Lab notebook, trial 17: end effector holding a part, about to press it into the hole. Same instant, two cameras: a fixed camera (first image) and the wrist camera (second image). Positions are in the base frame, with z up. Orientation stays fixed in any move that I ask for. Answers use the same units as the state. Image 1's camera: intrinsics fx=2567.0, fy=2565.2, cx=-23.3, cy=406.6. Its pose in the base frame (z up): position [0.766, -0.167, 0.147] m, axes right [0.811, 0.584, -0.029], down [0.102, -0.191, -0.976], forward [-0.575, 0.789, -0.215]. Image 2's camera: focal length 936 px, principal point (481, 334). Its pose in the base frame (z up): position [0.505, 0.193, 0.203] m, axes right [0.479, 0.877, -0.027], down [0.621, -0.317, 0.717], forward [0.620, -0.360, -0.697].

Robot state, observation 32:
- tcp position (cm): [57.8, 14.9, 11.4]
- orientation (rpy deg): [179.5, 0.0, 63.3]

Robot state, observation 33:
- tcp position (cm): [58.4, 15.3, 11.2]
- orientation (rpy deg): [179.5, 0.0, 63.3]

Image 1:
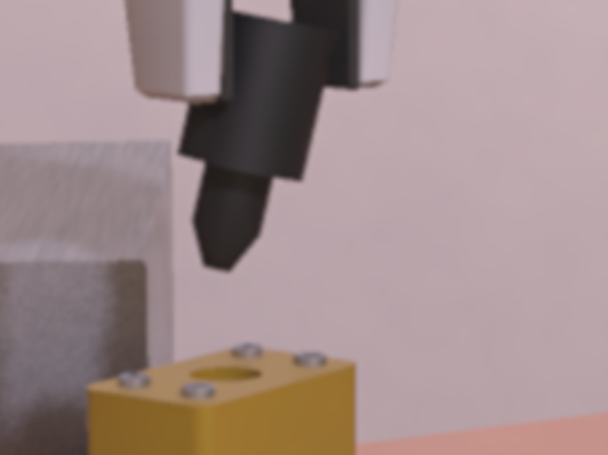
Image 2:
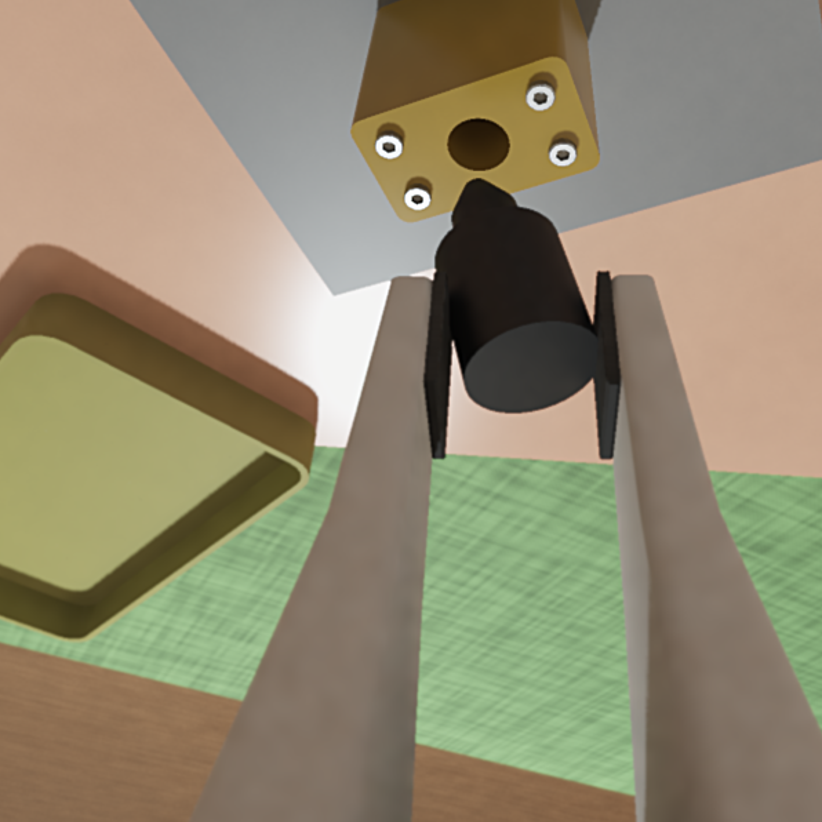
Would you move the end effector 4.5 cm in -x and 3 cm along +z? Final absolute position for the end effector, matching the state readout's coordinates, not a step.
[53.9, 15.3, 14.2]
